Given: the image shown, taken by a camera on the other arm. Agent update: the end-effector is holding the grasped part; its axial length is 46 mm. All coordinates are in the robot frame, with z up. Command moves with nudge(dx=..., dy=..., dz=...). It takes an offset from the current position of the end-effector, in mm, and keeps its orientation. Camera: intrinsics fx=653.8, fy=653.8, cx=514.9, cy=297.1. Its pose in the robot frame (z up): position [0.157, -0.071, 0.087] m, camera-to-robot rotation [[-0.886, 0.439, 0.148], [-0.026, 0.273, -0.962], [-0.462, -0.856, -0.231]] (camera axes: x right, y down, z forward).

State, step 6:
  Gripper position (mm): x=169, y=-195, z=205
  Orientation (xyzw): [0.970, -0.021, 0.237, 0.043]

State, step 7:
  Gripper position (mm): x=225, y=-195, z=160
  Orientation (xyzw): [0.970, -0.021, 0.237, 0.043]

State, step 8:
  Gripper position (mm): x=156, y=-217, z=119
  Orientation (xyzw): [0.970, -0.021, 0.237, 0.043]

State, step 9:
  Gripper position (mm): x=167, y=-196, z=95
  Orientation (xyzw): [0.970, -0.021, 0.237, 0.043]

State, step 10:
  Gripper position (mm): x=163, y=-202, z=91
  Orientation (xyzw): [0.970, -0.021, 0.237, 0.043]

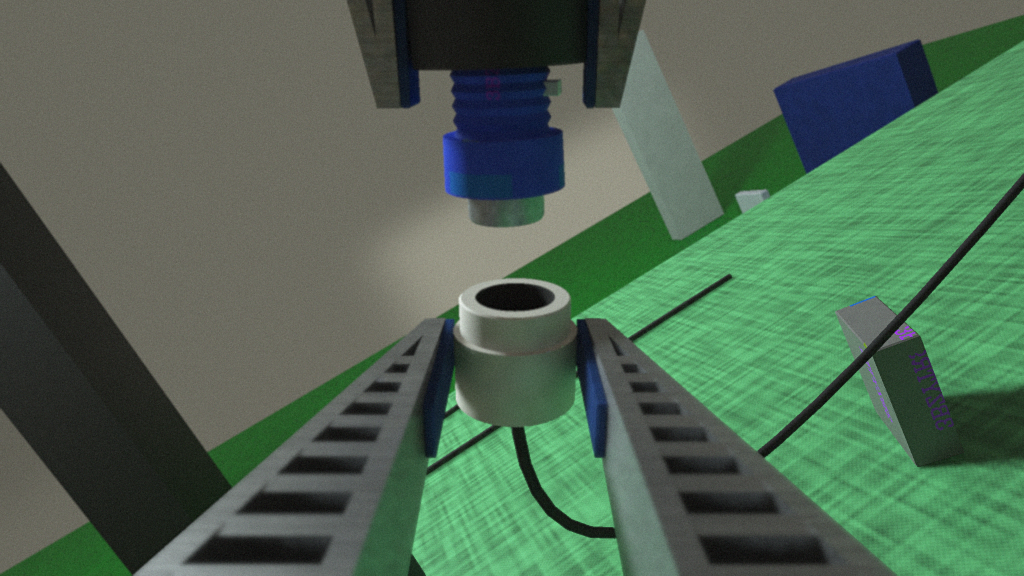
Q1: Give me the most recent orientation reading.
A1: [0.970, -0.021, 0.237, 0.043]
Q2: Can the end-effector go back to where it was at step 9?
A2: nudge(dx=4, dy=6, dz=4)
